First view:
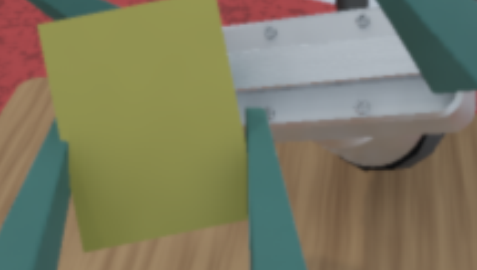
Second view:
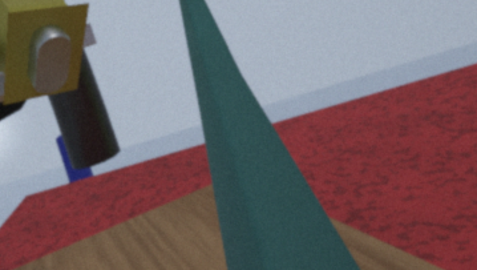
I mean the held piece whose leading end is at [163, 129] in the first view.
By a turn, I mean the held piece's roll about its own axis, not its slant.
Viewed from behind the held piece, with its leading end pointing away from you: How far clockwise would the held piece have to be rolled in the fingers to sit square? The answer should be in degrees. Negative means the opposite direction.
11
